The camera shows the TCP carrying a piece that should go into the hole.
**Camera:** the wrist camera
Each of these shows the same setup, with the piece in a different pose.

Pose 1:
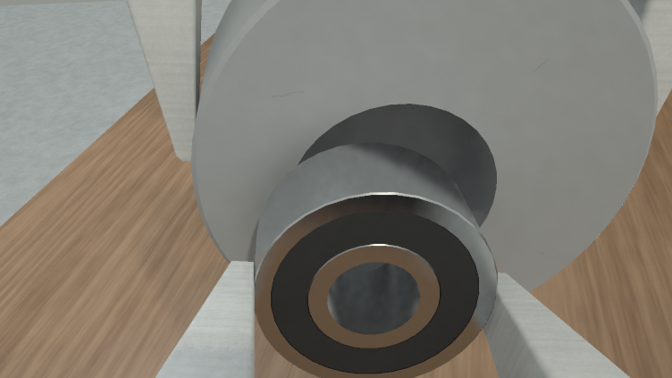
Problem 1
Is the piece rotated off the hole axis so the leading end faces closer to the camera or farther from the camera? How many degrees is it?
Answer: Farther, 5°

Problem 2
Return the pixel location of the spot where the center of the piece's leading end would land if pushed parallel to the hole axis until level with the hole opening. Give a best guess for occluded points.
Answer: (356, 218)

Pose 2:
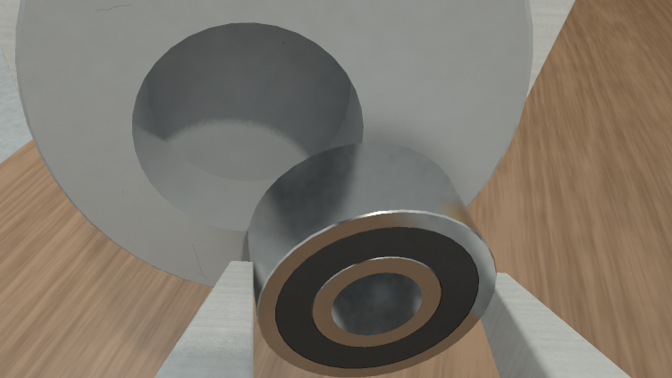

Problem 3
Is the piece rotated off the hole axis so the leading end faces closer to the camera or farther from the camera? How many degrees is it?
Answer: Closer, 4°

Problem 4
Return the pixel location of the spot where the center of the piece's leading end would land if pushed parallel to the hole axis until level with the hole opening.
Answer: (350, 222)

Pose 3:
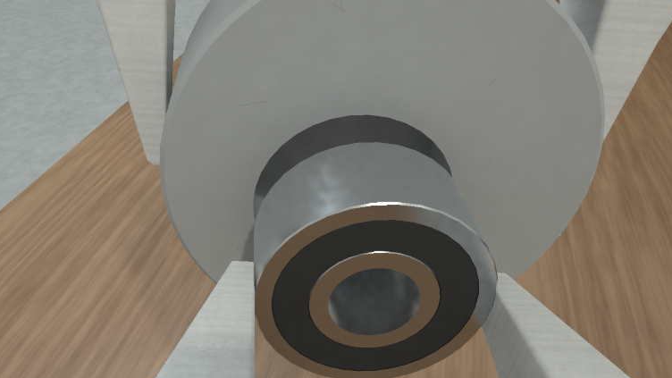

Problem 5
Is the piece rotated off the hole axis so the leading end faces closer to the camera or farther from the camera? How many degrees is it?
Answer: 0°

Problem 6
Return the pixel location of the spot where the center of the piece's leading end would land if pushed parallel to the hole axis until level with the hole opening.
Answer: (352, 206)

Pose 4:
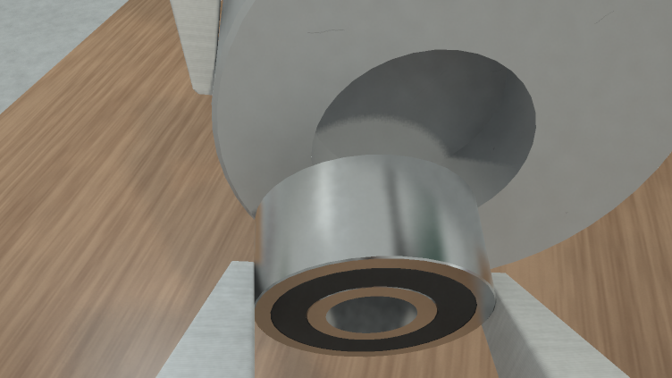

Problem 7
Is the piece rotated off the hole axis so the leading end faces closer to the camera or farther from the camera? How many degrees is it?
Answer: Closer, 12°

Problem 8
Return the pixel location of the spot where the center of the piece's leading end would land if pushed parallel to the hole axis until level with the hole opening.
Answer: (357, 188)
